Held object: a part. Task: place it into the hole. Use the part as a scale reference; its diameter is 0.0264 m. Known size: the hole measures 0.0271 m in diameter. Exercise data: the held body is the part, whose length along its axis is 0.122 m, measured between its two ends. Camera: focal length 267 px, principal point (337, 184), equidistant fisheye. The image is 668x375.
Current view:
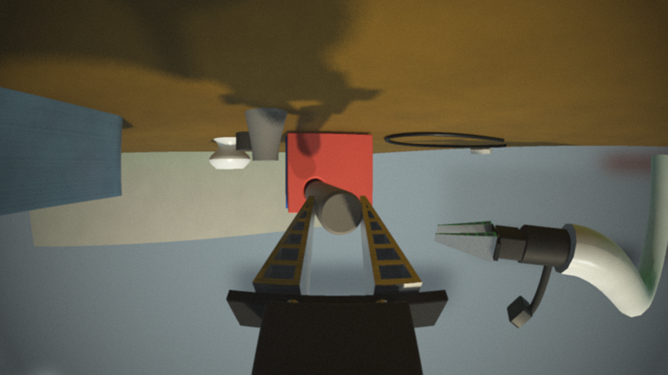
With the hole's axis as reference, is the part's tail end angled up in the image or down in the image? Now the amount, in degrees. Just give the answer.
0 degrees
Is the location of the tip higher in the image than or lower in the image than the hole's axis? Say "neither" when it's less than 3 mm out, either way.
neither
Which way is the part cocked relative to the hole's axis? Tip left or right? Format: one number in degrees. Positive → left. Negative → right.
-1
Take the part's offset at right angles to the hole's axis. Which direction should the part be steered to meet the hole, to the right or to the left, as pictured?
It should be steered to the right.
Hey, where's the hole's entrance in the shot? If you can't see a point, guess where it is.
(315, 189)
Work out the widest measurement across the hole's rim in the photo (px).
23
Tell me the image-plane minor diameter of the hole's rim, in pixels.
23
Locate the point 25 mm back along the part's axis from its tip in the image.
(320, 196)
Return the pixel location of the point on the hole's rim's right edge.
(327, 189)
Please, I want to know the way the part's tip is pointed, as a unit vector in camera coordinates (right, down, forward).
[-0.18, -0.06, 0.98]
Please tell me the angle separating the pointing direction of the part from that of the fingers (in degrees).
30
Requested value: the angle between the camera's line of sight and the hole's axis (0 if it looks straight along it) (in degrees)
8
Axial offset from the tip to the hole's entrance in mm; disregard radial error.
Hard to tell from nearly end-on: roughly 18 to 50 mm. A side view would settle it.
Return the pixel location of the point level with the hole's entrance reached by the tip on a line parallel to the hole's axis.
(314, 191)
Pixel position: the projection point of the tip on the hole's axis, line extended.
(319, 192)
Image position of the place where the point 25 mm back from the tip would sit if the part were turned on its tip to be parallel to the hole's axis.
(321, 196)
